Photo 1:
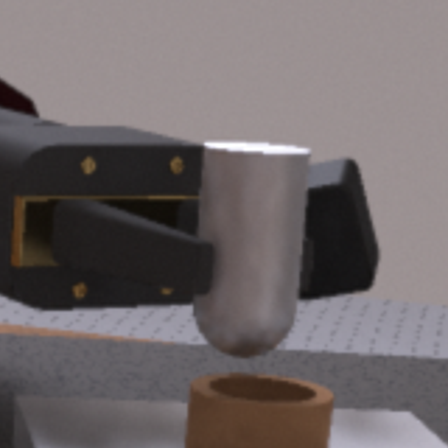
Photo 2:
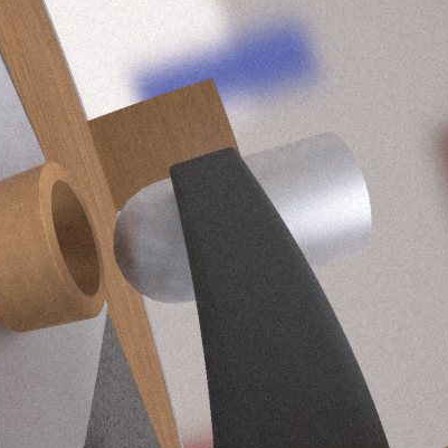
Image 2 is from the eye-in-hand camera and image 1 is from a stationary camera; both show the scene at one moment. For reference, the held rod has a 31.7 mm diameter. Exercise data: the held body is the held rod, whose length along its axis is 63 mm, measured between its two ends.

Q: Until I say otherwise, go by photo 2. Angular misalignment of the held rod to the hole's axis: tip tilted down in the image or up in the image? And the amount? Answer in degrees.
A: Up, 1°
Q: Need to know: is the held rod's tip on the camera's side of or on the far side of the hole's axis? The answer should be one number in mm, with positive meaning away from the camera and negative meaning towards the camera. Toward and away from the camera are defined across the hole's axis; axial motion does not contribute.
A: -0.6
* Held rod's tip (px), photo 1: (240, 356)
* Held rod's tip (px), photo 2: (117, 256)
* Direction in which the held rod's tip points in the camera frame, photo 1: [-0.06, 0.96, 0.28]
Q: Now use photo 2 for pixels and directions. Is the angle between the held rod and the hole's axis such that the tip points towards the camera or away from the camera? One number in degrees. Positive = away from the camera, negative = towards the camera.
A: +2
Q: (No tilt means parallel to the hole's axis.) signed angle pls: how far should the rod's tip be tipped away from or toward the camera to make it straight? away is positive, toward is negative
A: -2°
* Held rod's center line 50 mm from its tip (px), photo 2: (300, 205)
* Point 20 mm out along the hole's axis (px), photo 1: (268, 324)
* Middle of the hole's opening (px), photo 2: (78, 237)
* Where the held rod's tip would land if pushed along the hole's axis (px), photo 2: (85, 265)
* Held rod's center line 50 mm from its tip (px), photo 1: (253, 190)
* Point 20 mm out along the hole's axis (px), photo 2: (148, 216)
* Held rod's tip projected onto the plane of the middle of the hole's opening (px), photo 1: (238, 385)
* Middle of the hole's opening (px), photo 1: (262, 389)
